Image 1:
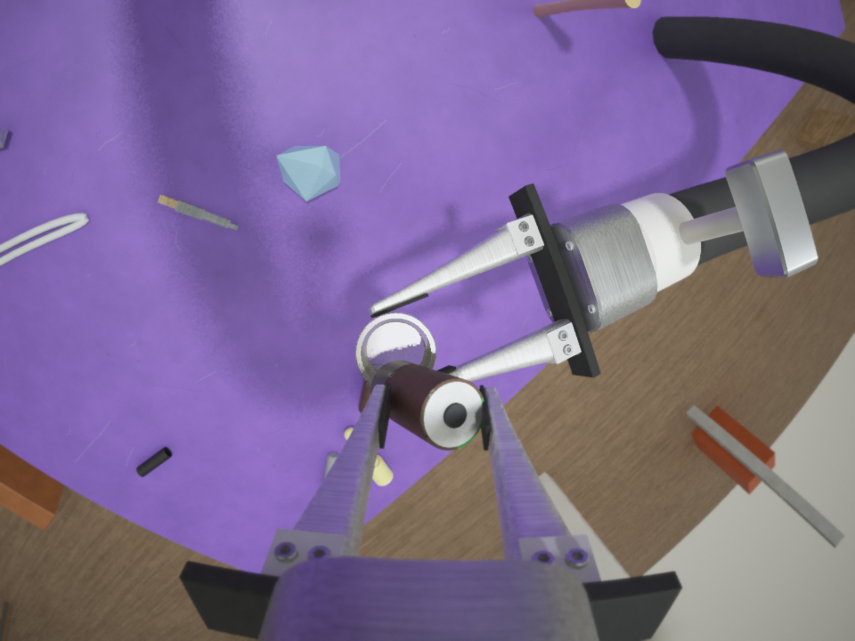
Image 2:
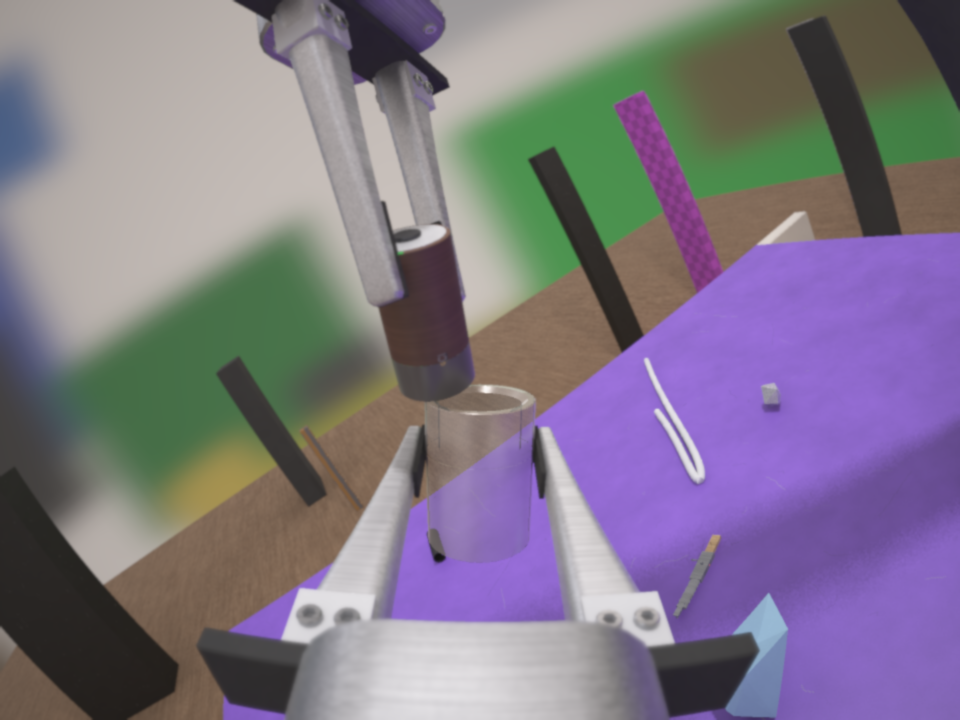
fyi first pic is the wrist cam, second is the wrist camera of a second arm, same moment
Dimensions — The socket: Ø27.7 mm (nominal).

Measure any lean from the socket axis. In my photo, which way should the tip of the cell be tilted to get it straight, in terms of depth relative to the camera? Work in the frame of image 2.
Toward the camera
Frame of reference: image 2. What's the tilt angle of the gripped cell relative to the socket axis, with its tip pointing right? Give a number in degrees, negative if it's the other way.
+9
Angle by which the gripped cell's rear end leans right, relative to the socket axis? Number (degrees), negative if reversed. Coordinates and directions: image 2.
-9
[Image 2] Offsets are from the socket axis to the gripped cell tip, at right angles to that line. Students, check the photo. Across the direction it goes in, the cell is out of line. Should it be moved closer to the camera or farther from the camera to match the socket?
Closer
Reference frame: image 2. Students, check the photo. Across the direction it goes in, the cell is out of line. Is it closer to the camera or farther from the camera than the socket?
Farther
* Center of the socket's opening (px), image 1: (396,353)
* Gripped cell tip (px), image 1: (397,389)
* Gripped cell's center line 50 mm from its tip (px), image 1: (454,415)
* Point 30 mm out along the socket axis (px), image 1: (397,362)
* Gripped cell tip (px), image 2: (436,379)
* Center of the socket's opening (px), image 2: (480,397)
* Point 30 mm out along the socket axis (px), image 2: (480,305)
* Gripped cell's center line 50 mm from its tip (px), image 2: (406,237)
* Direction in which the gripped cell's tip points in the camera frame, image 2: [0.14, 0.85, 0.51]
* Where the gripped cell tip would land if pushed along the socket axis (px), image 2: (437,393)
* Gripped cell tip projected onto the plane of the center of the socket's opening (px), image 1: (397,387)
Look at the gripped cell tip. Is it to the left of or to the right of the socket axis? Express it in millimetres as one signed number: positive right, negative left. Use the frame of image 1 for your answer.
+0.6
